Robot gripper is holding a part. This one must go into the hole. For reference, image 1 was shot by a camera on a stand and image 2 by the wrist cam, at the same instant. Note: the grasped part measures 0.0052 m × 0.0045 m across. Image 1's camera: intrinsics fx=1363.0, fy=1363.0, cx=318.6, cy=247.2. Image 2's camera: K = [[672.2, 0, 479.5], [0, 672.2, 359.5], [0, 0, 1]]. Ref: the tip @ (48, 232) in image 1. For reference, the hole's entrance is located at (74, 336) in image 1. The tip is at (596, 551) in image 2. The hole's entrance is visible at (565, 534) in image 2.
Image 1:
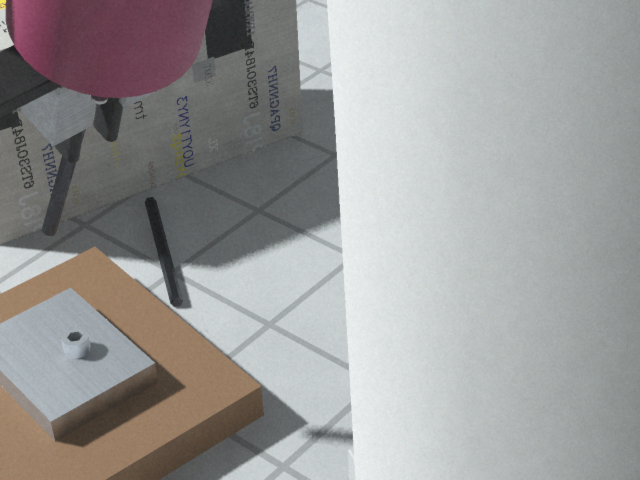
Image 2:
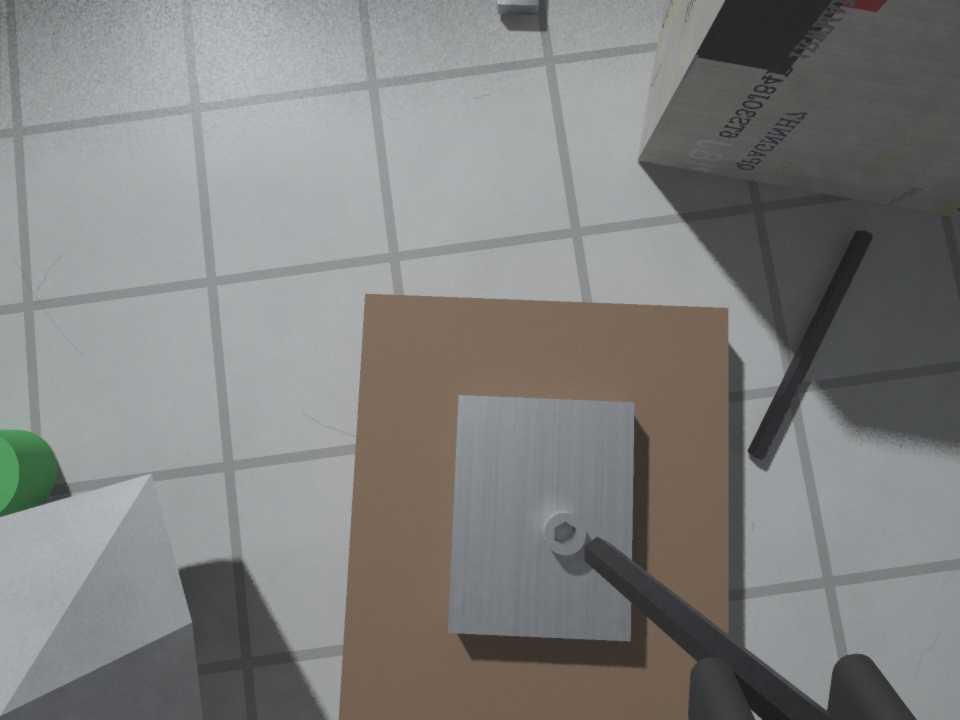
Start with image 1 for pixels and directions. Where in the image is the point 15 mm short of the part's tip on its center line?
(58, 197)
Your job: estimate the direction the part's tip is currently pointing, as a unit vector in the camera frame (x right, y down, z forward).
[-0.33, 0.77, 0.55]
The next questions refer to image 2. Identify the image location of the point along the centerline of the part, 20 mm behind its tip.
(661, 605)
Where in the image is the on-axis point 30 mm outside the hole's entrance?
(583, 556)
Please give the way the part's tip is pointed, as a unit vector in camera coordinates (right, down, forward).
[-0.29, -0.10, 0.95]
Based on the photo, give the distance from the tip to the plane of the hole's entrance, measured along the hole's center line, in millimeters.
45.6
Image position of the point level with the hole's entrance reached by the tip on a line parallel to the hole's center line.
(564, 517)
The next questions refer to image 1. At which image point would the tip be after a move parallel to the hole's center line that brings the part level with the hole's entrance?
(68, 331)
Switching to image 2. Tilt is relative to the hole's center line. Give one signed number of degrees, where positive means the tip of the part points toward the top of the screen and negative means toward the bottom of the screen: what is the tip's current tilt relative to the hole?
12.2
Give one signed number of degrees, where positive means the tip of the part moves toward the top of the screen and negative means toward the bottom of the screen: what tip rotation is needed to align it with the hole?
-12.2
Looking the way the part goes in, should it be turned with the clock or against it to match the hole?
With it
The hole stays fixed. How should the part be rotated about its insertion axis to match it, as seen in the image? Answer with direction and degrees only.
clockwise 4.3 degrees
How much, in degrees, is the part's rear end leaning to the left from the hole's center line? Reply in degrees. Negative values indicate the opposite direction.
-17.2
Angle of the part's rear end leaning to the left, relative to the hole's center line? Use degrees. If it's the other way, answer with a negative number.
-17.2
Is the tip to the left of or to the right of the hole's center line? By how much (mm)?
0.2 mm left
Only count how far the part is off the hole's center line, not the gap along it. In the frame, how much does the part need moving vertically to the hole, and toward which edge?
3.7 mm, toward the bottom edge
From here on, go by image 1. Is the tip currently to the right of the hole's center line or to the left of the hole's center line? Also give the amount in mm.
1.8 mm left
